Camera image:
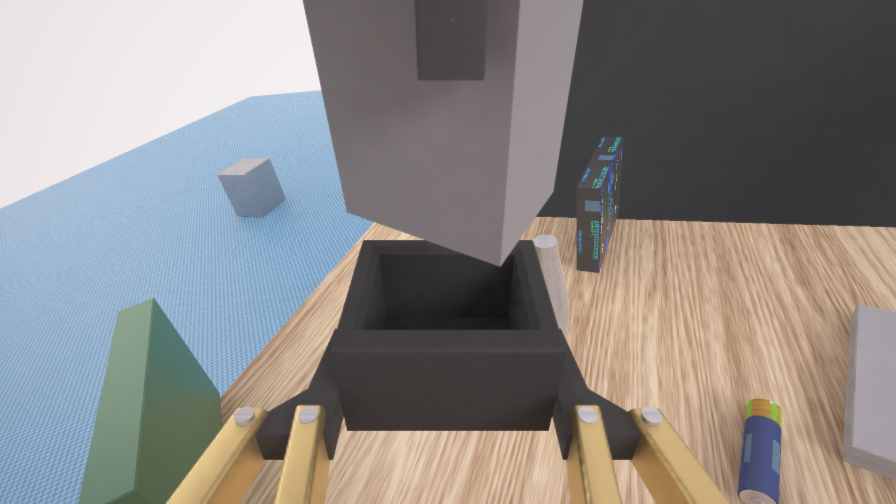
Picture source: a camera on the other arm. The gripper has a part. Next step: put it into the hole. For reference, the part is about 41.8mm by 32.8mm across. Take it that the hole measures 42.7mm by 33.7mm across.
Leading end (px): (452, 203)
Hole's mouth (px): (446, 282)
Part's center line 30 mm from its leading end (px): (450, 85)
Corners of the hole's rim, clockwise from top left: (378, 249), (515, 249), (531, 324), (361, 324)
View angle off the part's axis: 56 degrees
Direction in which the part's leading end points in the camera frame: [0.02, 0.76, 0.65]
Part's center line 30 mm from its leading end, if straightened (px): (453, 81)
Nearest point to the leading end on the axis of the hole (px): (446, 207)
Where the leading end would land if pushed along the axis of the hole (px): (451, 277)
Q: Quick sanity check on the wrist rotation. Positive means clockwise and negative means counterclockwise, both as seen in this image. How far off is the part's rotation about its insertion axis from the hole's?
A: 30°
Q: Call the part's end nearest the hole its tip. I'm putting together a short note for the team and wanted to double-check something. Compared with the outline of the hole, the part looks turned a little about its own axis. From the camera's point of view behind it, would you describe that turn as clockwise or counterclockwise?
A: Clockwise
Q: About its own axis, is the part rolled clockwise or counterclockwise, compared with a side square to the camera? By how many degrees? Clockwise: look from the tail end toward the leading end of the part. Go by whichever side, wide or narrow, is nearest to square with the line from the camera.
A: Clockwise, 30 degrees
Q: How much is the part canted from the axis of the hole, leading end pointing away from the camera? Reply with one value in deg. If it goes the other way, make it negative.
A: +6
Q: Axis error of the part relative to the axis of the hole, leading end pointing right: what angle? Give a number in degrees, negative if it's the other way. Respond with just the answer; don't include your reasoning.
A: +1
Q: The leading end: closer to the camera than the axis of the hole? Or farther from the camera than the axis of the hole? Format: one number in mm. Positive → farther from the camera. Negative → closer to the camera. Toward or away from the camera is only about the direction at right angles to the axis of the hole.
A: +2.2
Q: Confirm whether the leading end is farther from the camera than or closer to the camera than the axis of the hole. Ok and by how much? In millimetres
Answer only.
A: Farther, 2.2 mm
